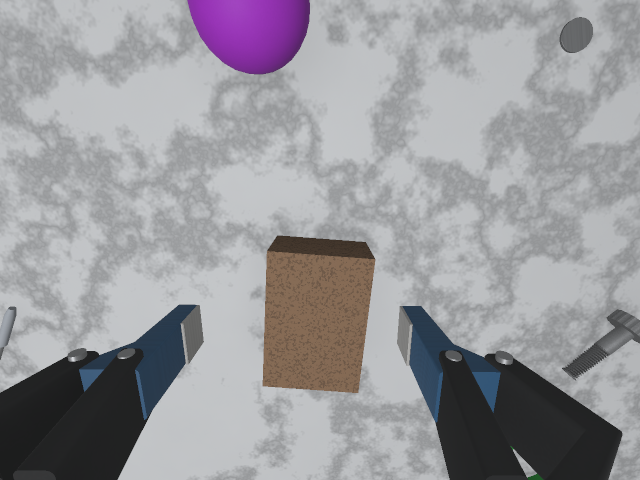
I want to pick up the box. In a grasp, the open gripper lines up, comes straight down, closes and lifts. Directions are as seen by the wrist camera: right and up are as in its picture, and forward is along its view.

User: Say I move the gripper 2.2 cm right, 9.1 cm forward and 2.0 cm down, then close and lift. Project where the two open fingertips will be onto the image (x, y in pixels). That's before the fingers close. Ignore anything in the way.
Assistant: [280, 314] and [394, 315]

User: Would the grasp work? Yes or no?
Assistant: No

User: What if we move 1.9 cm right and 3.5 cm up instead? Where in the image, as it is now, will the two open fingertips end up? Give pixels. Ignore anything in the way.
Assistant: [245, 242] and [441, 243]

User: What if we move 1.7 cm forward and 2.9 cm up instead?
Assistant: [216, 256] and [388, 256]
